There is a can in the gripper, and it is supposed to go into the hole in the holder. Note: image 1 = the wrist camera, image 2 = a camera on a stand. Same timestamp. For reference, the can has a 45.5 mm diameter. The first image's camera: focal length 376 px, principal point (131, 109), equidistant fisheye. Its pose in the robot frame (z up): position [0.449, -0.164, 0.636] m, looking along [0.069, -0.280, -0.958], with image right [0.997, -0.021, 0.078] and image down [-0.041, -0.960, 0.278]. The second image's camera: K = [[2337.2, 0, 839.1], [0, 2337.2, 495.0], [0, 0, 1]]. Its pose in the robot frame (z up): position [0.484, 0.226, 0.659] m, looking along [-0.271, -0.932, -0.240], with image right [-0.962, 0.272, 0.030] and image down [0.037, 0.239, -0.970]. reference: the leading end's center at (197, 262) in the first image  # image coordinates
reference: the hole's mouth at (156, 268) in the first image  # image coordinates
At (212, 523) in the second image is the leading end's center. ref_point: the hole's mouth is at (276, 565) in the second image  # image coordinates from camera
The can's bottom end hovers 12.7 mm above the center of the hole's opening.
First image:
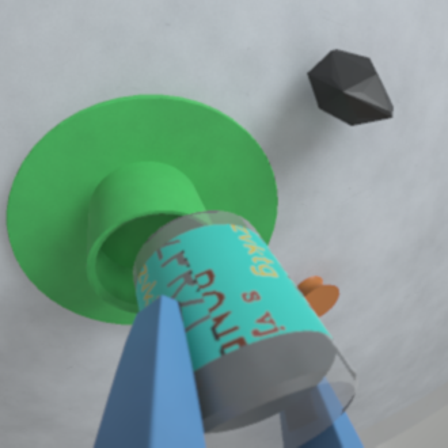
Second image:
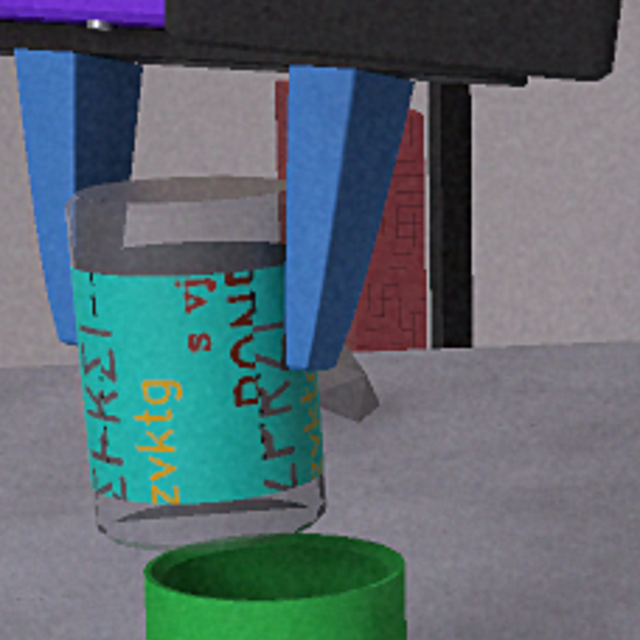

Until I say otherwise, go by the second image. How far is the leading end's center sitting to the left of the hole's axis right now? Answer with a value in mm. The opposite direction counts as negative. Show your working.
Leading end at (212, 523), hole at (276, 565)
Gap along the axis ≈ 12.7 mm
Pushed straight in, it lands at (215, 583)
Its miss has a component of 61.6 px to the left
Scale that way ≈ 4.98 px/mm
Offset = 61.6 / 4.98 = 12.4 mm
So: 12.4
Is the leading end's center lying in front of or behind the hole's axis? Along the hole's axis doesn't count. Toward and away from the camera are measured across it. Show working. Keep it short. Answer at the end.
The second image: leading end at (212, 523), hole at (276, 565)
The first image: leading end at (197, 262), hole at (156, 268)
Let g be the gap along the axis, d the offset away from the second image's camera, and s the offset to the right in the second image
s ≈ -12.4 mm
In the second image it looks 9.0 mm out along the axis: 0.96 g + 0.27 d = 9.0
In the first image it looks 1.4 mm out along the axis: 0.66 g + 0.74 d - 0.14 s = 1.4
Solving: g = 12.7 mm, d = -11.8 mm
So: in front
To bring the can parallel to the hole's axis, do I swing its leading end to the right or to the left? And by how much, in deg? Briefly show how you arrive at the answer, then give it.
Leading end at (212, 523)
50 mm back along its center line: (193, 279)
If it were straight, that would be at (204, 279)
The difference has a component of 11.0 px to the left
At about 5.24 px/mm, that's 11.0 / 5.24 = 2.1 mm
Its tail end leans asin(2.1 / 50) = 2° that way, so its leading end points to the right
So: 2 degrees left
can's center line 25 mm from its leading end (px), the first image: (219, 313)
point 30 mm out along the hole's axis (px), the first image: (168, 325)
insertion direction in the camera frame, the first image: [-0.08, -0.28, 0.96]
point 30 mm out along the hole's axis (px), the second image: (272, 426)
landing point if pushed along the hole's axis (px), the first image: (190, 242)
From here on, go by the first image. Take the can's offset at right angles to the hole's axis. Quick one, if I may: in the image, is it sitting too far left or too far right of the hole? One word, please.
right
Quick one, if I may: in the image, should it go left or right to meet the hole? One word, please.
left
